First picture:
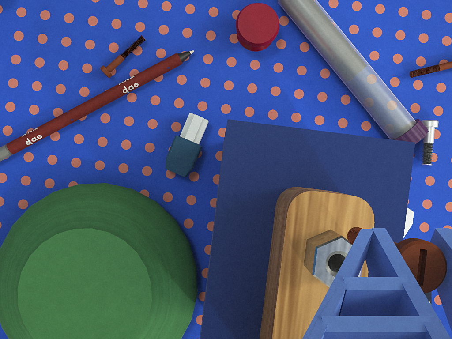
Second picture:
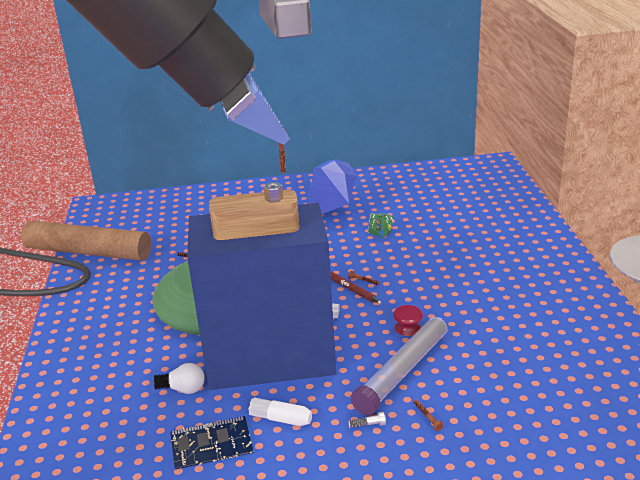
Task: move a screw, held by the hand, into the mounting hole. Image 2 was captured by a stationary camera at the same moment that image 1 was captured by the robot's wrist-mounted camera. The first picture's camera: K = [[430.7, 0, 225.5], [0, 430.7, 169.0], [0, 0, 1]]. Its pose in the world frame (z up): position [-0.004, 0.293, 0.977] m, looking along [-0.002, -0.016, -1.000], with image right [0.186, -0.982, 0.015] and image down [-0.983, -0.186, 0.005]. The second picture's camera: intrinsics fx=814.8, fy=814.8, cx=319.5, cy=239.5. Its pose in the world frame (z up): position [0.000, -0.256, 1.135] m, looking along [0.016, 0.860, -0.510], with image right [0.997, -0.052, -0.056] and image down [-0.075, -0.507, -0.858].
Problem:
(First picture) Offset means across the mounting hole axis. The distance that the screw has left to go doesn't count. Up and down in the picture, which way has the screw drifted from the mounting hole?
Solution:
Up
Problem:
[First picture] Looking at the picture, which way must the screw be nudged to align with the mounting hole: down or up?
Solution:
Down
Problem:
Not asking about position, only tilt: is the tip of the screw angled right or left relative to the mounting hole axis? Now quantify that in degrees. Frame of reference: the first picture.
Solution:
Right, 1°
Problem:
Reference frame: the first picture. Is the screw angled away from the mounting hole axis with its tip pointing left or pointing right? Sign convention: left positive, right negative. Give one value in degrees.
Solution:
-1
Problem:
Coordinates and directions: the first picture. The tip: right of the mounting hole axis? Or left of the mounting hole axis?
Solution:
Right
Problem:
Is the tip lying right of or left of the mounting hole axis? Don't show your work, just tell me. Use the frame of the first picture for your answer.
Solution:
Right
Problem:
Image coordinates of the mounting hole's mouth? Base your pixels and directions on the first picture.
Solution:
(338, 264)
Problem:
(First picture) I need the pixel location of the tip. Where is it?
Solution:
(356, 236)
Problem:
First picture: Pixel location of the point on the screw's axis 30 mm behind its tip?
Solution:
(419, 266)
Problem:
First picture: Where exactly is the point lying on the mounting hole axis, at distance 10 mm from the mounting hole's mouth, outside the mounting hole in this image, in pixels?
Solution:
(351, 274)
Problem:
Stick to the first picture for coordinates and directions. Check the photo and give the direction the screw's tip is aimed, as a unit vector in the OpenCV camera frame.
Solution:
[0.00, 0.01, 1.00]
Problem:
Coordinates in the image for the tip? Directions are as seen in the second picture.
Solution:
(283, 171)
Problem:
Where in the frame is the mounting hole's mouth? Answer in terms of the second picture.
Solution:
(272, 185)
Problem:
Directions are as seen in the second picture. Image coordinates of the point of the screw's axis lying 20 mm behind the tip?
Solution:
(281, 145)
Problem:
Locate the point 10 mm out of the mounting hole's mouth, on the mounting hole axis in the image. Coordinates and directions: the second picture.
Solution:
(271, 172)
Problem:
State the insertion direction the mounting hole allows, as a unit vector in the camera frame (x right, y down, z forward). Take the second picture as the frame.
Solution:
[0.06, 0.86, 0.51]
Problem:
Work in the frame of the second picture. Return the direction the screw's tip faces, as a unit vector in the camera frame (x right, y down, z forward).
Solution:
[0.05, 0.87, 0.49]
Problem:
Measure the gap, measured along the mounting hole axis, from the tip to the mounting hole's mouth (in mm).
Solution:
9.8 mm
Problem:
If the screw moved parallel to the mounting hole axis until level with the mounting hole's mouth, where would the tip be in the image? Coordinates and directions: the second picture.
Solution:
(284, 184)
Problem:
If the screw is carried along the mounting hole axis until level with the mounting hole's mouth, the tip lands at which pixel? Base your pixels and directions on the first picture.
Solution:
(342, 229)
